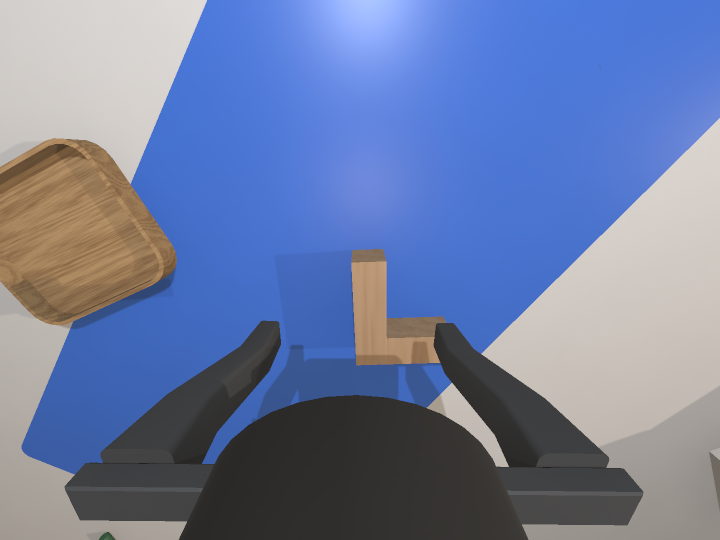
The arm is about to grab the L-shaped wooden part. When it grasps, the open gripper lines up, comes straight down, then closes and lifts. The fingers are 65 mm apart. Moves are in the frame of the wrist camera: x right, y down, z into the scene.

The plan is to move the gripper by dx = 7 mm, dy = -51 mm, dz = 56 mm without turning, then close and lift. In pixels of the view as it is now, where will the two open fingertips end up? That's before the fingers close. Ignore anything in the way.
(316, 229) and (422, 230)

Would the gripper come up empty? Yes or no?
Yes

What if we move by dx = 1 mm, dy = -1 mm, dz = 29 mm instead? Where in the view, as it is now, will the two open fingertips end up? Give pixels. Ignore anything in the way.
(296, 320) and (421, 321)
